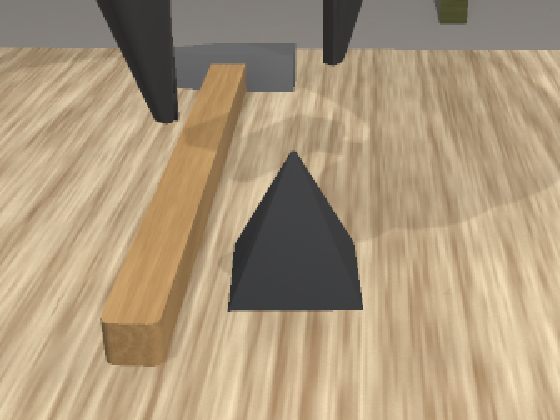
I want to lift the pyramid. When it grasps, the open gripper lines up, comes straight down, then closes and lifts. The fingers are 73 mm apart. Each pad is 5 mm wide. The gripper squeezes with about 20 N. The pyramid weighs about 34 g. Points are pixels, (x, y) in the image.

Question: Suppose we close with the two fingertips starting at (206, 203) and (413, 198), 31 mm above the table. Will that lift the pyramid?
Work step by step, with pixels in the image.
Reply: Way in: clear.
The fingers overlap it by 19 mm from their tips.
Width at the pads: 18 mm
Once gripped, the pads press on it about 25° from head-on.
Weight: about 34 g
Center of mass: (294, 244), 1 mm horizontally from the middle of where it's gripped
The pads can hold that.
Answer: Yes
